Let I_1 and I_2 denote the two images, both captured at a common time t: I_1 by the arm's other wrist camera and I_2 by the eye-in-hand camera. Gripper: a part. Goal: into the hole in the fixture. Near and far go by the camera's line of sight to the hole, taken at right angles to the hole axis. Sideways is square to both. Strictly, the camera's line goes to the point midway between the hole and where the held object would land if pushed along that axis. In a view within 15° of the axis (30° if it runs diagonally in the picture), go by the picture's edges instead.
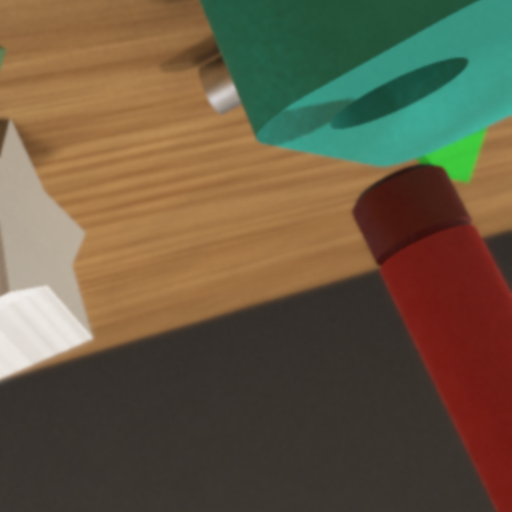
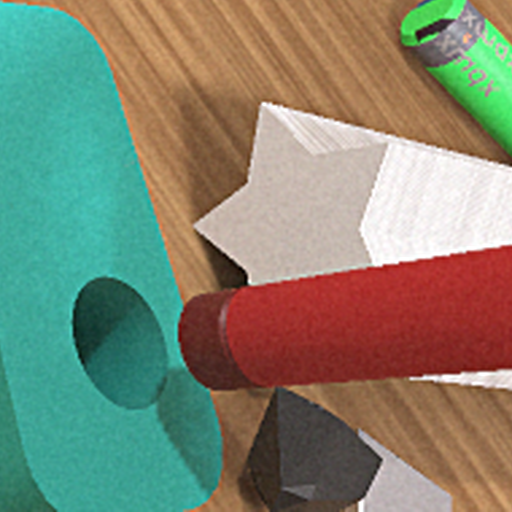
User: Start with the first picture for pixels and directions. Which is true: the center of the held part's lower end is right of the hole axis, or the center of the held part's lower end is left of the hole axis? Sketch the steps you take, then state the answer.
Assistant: Leading end at [394, 185], hole at [397, 95]
Gap along the axis ≈ 10.0 mm
Pushed straight in, it lands at [361, 108]
Its miss has a component of 38.5 px left
Scale that way ≈ 9.57 px/mm
Offset = 38.5 / 9.57 = 4.0 mm
=> left

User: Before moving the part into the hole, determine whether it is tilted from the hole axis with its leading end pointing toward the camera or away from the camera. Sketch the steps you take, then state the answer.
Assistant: If it were straight, the part would be seen about 81° from end-on
It's seen about 72° from end-on
Its tail end leans 81 - 72 = 9° toward the camera, so its leading end points away from the camera
=> away

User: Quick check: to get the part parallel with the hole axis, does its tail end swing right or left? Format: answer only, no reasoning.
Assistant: left
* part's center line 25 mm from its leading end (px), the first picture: [492, 379]
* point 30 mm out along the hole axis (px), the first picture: [499, 331]
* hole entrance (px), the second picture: [121, 341]
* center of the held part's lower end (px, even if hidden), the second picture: [206, 342]
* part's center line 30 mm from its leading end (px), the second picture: [420, 317]
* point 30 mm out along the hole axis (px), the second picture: [313, 273]
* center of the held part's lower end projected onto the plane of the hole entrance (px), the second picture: [147, 362]
